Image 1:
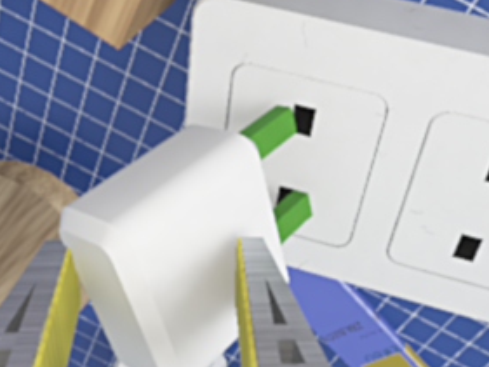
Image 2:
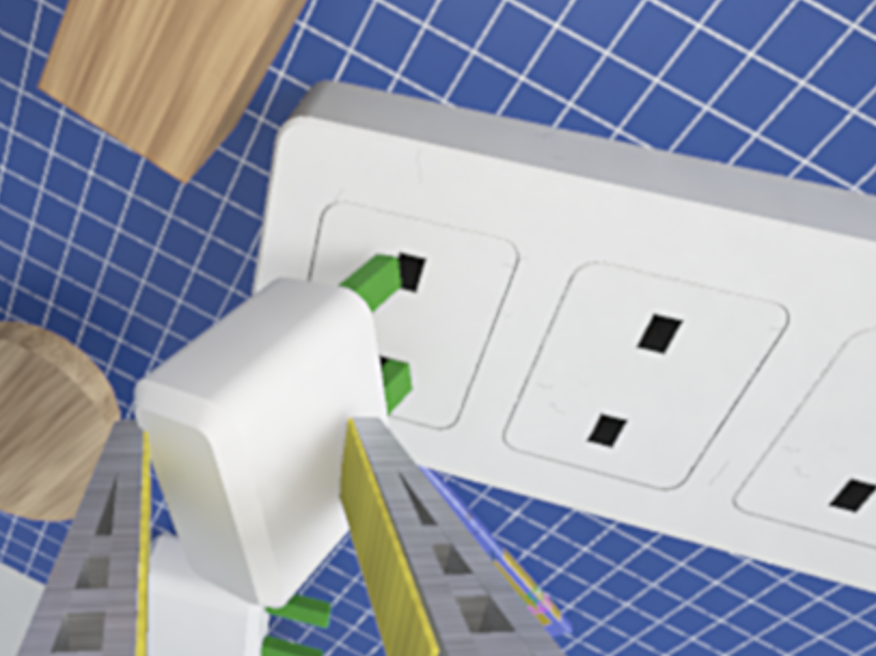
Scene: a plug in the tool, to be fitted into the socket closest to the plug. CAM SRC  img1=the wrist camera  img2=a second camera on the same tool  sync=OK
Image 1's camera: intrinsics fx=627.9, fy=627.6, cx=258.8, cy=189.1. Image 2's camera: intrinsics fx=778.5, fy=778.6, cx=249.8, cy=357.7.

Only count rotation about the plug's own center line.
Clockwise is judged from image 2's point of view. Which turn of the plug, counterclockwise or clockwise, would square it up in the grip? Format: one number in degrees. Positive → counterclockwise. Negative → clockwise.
-21

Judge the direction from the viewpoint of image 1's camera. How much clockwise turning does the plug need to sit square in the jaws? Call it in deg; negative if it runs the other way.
21
